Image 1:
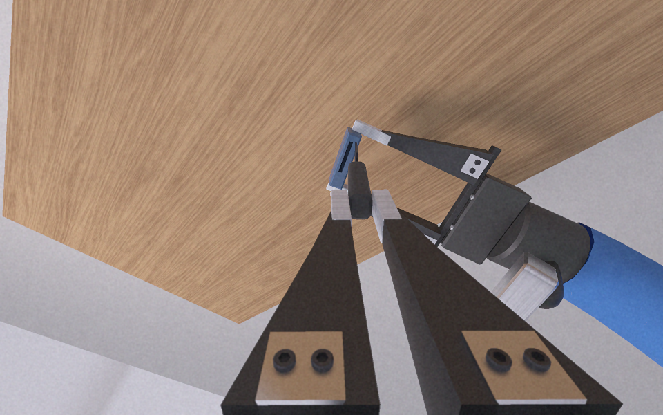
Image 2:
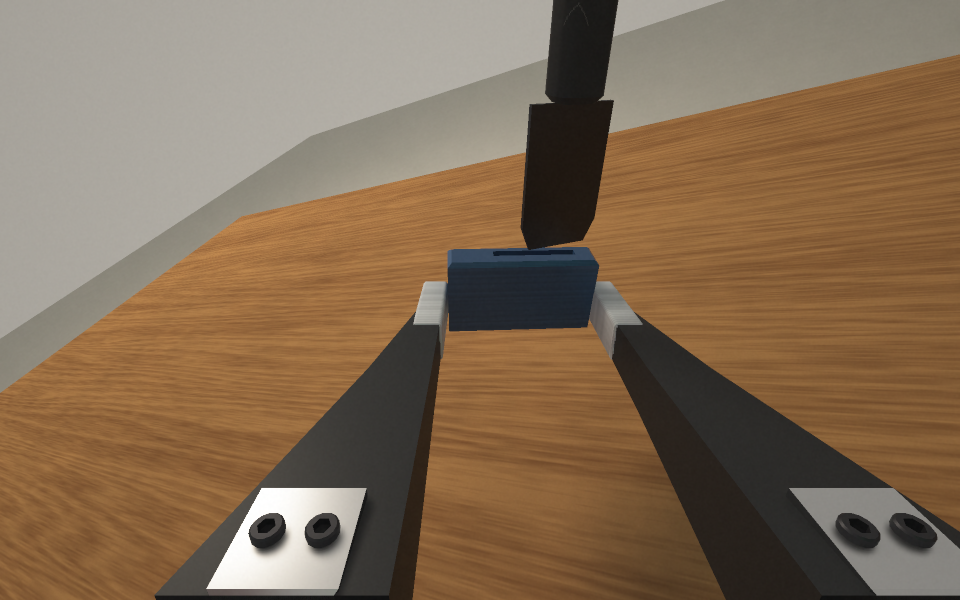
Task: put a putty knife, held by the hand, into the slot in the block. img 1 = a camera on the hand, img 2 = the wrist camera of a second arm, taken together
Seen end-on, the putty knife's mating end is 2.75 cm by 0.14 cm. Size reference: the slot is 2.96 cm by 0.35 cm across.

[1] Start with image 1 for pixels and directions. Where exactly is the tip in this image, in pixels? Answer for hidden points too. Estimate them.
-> [355, 155]

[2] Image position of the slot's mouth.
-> [345, 157]

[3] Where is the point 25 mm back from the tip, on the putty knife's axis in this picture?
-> [356, 163]

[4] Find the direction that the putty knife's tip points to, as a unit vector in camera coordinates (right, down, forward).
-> [0.06, -0.40, 0.92]

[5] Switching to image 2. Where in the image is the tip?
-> [555, 244]

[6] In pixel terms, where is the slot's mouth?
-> [533, 252]

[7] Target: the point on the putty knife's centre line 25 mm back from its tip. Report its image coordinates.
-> [564, 171]

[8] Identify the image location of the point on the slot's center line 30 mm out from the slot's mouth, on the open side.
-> [541, 170]

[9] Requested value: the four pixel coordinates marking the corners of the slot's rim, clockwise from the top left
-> [492, 251], [573, 249], [575, 254], [493, 255]

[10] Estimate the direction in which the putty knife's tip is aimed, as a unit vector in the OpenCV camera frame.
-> [-0.01, 0.85, 0.53]

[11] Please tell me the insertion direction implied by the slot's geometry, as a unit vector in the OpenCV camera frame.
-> [-0.01, 0.83, 0.55]

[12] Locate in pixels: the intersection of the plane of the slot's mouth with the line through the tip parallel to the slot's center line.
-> [553, 261]

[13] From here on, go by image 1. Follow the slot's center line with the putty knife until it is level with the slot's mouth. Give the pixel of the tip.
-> [354, 153]

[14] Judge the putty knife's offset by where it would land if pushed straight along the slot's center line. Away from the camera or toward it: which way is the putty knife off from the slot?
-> toward

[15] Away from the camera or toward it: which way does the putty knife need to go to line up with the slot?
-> away

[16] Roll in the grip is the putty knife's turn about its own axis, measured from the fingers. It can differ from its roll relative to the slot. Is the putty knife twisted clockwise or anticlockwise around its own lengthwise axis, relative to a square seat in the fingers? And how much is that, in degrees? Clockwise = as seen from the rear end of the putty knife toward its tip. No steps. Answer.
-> 0°

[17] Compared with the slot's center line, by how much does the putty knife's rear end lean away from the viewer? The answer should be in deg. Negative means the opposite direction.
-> -1

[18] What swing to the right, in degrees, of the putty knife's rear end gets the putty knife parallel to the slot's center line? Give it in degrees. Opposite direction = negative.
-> 1

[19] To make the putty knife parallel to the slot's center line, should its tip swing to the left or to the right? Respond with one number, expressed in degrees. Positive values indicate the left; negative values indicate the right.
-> 1

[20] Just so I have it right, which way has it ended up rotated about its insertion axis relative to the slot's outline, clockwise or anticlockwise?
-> Anticlockwise
